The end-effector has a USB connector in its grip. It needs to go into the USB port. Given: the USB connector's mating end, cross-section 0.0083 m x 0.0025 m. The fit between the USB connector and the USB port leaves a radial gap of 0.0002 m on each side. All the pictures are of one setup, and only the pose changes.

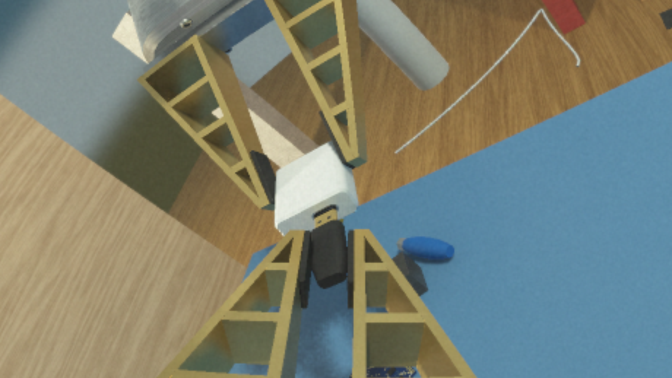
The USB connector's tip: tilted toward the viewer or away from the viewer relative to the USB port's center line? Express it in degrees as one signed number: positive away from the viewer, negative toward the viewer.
0
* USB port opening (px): [325, 212]
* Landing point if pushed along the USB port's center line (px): [325, 212]
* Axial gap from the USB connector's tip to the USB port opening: 2 mm

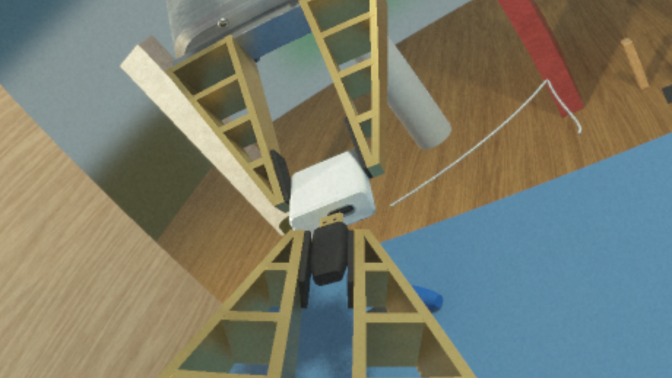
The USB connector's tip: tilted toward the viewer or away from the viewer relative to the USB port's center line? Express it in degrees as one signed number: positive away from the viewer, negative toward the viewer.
-3
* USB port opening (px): [341, 212]
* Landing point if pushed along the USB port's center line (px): [331, 215]
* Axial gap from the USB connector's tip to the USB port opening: 1 mm

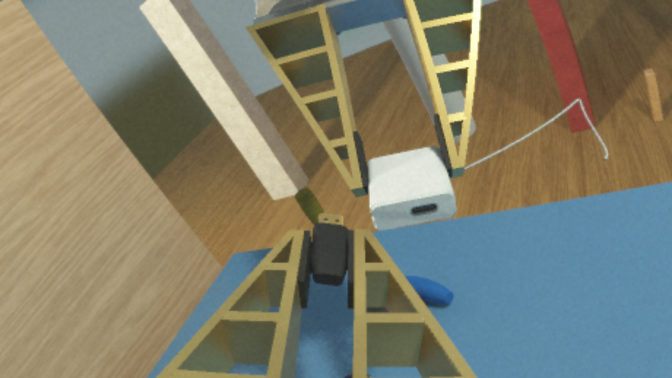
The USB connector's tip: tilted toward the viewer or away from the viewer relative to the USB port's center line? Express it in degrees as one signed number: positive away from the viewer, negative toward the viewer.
-2
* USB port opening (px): [424, 209]
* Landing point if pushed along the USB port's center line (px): [331, 213]
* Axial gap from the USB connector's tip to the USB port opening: 2 mm

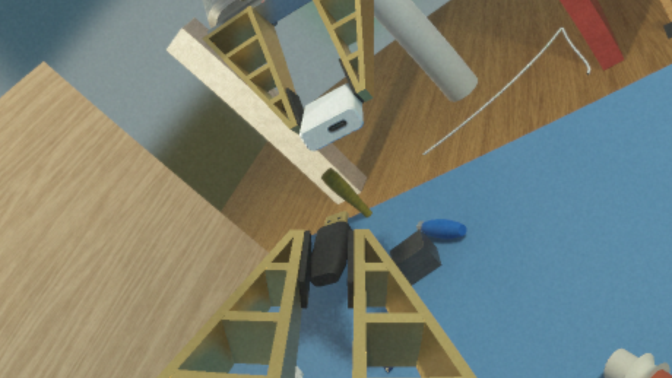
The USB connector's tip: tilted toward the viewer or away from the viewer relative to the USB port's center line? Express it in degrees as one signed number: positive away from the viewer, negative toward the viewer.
-3
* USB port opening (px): [337, 126]
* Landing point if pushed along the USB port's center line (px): [340, 130]
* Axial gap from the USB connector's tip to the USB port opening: 64 mm

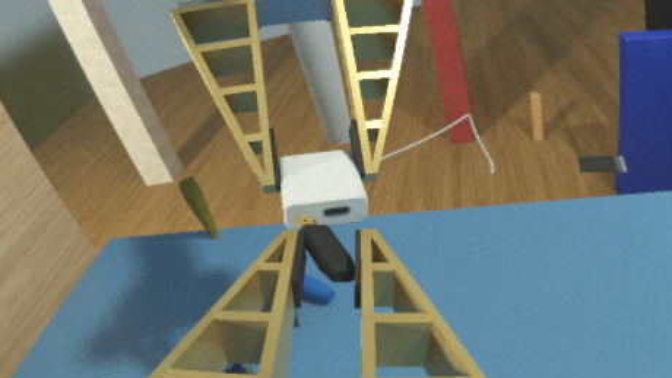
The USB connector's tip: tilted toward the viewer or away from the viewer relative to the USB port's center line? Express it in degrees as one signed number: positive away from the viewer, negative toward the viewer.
-5
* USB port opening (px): [336, 211]
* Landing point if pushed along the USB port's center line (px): [303, 211]
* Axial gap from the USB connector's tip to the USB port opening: 4 mm

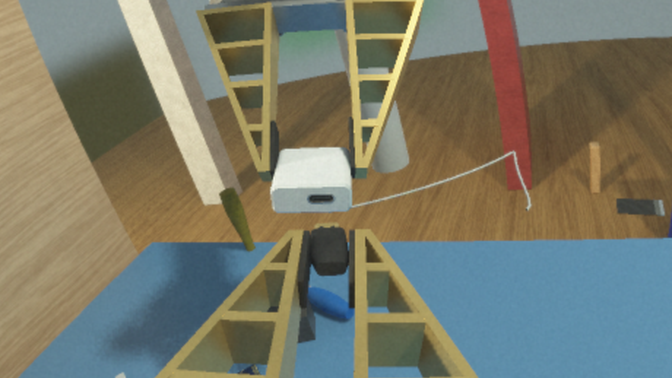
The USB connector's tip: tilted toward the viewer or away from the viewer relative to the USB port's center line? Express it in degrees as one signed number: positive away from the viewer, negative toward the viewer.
10
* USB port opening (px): [321, 198]
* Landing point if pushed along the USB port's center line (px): [327, 206]
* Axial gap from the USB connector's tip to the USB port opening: 12 mm
